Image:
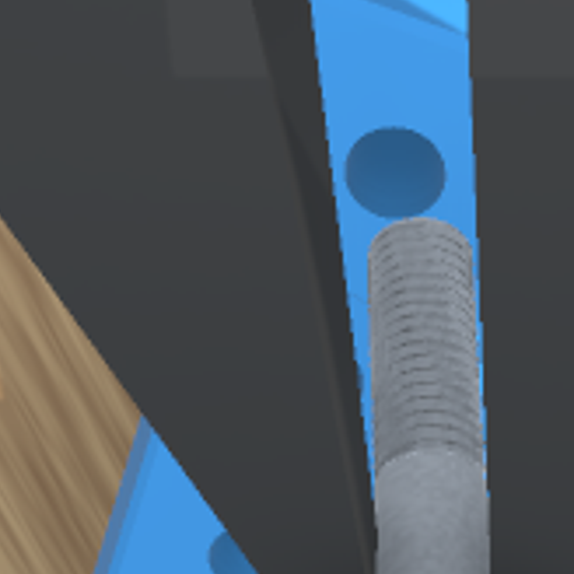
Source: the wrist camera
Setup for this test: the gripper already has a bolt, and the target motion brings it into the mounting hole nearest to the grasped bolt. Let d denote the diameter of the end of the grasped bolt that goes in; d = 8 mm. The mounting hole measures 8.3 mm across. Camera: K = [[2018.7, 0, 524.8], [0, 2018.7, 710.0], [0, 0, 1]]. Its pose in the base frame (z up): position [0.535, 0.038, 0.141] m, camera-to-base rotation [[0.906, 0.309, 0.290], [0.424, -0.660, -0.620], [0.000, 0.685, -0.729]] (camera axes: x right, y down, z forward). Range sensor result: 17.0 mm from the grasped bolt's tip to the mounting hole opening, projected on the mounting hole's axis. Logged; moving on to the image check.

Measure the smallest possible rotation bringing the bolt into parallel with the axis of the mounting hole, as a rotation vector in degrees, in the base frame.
[-12, -10, 0]

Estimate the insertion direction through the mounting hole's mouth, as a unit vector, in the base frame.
[0.00, 0.00, -1.00]

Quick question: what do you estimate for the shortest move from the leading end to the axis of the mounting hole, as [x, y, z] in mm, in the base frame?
[-1.4, -3.6, 0.0]

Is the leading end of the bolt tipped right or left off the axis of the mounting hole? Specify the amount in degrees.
5° left

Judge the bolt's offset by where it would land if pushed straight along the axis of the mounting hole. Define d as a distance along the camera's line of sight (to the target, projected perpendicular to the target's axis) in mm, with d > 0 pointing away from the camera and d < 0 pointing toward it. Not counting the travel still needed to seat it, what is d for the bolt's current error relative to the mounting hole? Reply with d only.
-3.0

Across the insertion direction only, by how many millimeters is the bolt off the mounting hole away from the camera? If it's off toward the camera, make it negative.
-3.0 mm

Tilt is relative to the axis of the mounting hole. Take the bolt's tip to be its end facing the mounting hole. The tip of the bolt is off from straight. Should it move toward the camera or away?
away

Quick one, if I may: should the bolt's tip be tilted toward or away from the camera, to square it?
Away
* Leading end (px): x=419, y=252
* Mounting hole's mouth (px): x=395, y=173
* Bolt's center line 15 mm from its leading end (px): x=426, y=407
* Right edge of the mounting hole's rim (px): x=445, y=179
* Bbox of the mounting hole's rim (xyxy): [344, 126, 445, 219]
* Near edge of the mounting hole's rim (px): x=398, y=127
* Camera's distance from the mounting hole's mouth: 17.1 cm
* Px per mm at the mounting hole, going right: 12.3
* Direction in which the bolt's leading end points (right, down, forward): [-0.06, -0.85, 0.52]
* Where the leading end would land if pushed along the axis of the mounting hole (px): x=427, y=143
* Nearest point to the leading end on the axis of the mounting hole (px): x=384, y=283
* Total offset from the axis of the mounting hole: 3.8 mm
